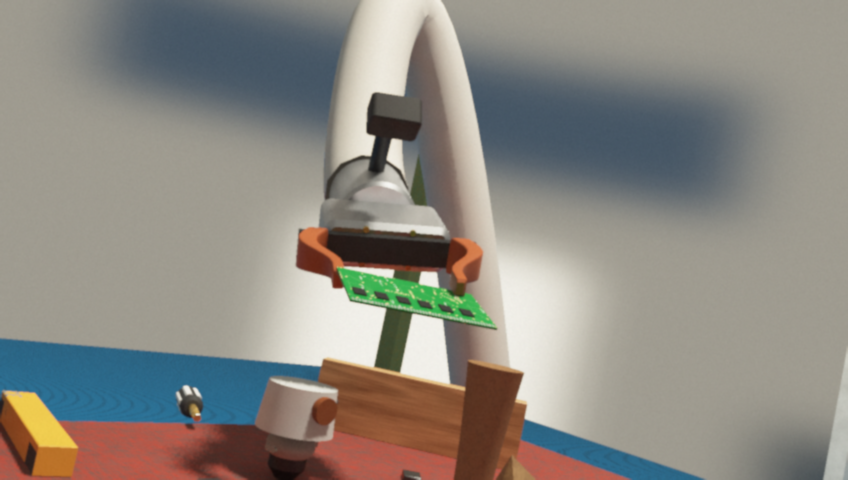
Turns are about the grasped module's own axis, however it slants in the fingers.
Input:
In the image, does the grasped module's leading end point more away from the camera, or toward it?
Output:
toward
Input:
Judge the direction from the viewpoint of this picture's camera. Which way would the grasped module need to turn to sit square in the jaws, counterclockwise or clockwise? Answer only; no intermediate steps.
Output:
counterclockwise
